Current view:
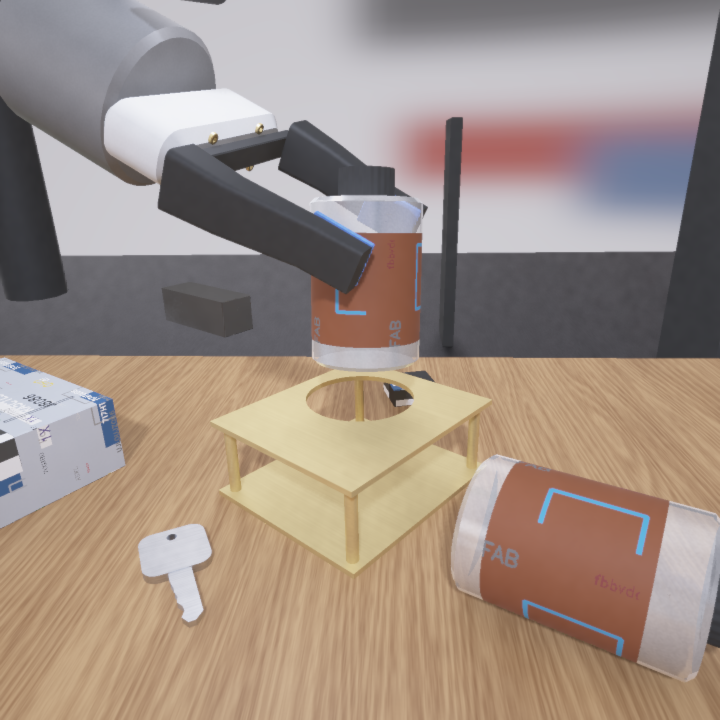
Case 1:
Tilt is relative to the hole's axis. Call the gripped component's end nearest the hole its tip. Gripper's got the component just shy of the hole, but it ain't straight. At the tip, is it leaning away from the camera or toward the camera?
Toward

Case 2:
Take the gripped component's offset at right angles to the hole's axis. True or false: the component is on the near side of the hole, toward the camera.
True

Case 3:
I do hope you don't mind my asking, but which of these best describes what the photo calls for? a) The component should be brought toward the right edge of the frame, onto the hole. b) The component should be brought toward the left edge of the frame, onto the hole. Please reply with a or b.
b

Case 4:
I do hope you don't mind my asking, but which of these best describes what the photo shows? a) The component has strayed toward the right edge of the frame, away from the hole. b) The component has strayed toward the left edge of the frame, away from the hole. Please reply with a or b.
a

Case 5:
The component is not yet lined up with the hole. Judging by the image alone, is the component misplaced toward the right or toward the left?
Toward the right
